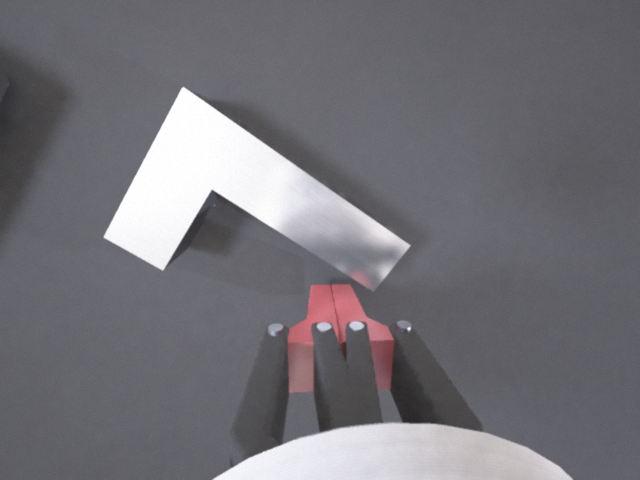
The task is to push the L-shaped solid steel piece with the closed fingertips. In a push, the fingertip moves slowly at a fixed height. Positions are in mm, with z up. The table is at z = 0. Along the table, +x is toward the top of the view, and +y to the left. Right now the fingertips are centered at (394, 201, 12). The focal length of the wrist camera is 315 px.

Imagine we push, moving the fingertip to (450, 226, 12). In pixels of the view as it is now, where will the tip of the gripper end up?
(269, 173)

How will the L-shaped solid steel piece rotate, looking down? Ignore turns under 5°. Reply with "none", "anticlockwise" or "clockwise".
anticlockwise

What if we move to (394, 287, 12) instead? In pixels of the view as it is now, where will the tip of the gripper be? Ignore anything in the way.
(130, 308)

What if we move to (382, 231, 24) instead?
(259, 347)

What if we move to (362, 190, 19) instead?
(356, 376)

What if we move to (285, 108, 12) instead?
(498, 478)
